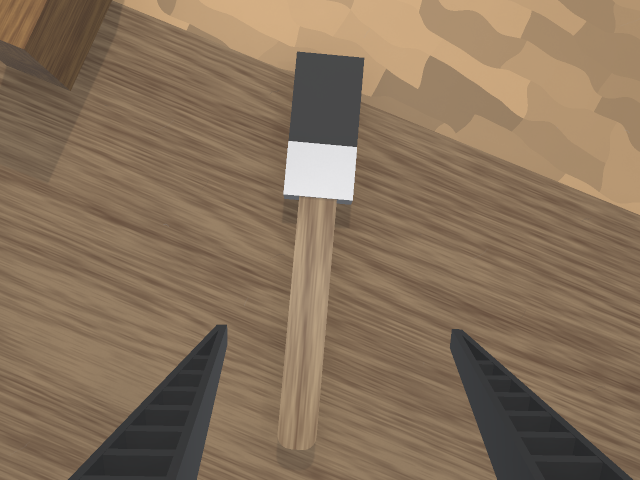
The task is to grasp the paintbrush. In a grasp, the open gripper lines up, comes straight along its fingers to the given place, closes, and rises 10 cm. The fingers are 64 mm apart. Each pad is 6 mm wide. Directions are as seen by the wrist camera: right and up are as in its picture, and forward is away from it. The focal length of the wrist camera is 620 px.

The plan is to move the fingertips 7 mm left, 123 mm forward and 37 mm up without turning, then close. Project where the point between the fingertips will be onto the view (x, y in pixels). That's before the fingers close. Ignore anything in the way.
[317, 220]

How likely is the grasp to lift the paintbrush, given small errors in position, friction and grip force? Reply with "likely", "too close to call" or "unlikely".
likely

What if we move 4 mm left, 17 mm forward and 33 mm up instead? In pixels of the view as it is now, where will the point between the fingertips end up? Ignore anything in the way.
[323, 224]

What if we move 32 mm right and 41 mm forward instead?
[426, 318]

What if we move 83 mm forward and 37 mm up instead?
[333, 218]

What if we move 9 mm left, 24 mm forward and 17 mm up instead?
[309, 272]
